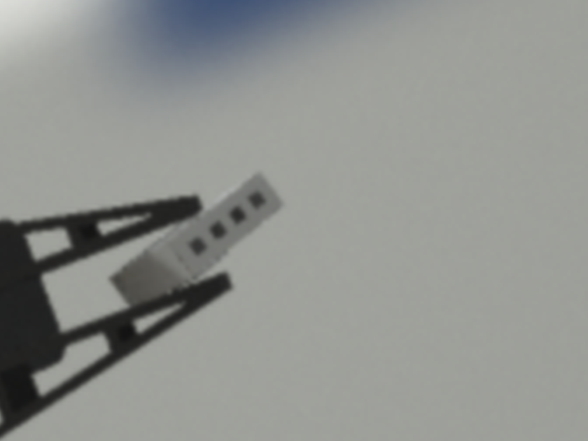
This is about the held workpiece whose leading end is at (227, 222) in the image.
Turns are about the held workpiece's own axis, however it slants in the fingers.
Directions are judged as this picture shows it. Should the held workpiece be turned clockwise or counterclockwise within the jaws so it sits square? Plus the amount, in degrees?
Clockwise, 15.9 deg
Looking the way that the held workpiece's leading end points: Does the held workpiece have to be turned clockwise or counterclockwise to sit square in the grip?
Counterclockwise
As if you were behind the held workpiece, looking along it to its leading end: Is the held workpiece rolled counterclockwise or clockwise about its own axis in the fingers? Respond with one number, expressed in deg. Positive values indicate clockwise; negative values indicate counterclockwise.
15.9
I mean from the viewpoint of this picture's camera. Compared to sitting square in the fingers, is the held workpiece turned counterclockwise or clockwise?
Counterclockwise
